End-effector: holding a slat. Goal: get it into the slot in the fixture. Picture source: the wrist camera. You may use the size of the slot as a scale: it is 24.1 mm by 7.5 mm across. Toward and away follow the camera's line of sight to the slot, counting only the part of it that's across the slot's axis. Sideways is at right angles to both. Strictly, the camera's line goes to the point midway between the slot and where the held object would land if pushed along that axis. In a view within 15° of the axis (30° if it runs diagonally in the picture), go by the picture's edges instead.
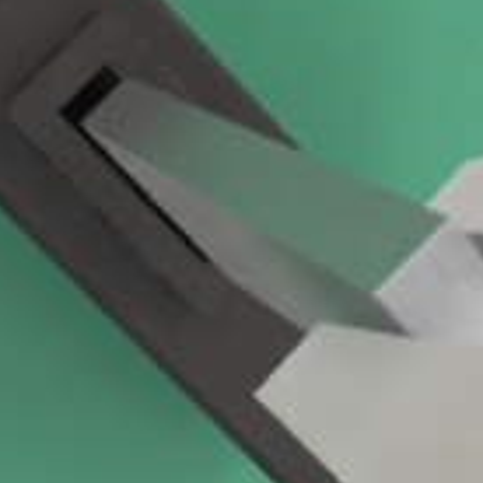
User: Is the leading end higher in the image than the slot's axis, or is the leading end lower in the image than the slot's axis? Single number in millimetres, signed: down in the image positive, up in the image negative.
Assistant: 0.0

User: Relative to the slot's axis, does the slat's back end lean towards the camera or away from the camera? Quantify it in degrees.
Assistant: 0°

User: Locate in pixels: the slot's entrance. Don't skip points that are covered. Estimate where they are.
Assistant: (156, 165)

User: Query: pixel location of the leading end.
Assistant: (178, 178)

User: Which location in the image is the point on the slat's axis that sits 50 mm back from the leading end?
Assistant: (347, 277)

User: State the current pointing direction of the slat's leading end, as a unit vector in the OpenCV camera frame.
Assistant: [-0.23, -0.16, 0.96]

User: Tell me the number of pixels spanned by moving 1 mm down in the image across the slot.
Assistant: 9.2

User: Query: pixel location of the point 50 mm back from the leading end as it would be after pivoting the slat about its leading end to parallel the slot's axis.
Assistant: (347, 275)

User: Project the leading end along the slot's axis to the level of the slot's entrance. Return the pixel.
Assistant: (157, 166)

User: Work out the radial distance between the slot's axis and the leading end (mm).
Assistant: 0.1 mm
